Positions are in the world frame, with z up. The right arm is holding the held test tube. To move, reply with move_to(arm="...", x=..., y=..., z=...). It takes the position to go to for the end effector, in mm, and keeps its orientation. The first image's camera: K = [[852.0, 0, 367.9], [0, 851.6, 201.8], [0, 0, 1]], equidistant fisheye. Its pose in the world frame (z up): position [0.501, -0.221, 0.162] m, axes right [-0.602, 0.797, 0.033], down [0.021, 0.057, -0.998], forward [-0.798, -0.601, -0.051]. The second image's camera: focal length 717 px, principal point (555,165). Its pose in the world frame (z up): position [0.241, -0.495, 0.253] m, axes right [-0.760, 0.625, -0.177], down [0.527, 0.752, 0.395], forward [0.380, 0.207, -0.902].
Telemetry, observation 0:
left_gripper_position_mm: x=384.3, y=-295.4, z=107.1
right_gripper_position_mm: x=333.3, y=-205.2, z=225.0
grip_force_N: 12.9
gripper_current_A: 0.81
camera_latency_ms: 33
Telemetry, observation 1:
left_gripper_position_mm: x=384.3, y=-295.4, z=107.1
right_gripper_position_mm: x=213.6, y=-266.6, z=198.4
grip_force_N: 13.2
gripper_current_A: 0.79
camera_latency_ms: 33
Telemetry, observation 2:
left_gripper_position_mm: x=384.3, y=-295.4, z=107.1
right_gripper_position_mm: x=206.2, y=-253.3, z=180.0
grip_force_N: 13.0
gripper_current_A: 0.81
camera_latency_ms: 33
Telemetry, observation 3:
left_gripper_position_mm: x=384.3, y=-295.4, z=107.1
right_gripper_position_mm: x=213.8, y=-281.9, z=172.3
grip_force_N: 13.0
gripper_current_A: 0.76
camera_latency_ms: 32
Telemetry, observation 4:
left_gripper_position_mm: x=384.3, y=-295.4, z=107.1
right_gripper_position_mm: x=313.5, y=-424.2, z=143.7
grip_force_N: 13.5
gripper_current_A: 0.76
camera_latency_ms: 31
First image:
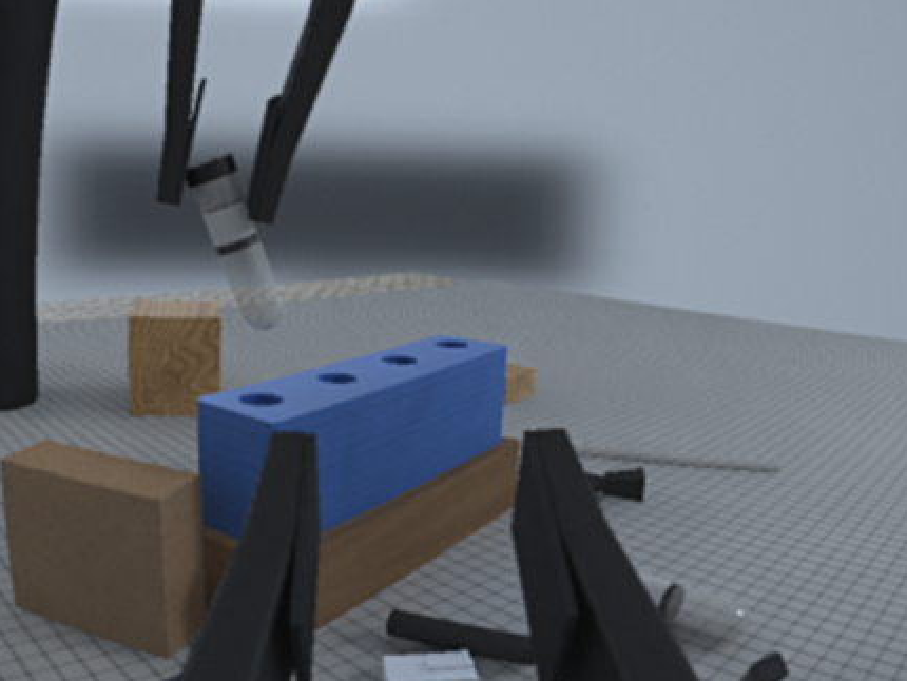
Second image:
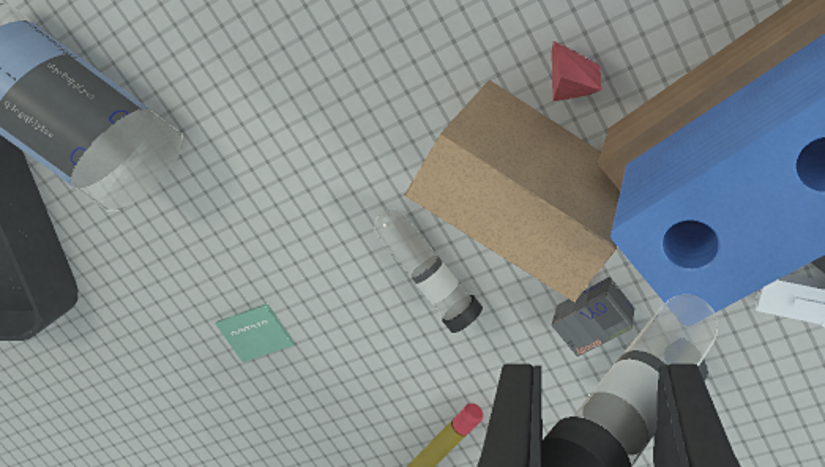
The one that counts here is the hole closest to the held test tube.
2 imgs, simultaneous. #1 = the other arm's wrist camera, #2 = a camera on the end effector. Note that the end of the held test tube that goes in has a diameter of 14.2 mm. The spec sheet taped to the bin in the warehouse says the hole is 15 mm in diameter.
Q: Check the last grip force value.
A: 13.5 N

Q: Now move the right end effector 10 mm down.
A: move_to(arm="right", x=313.5, y=-424.2, z=133.7)
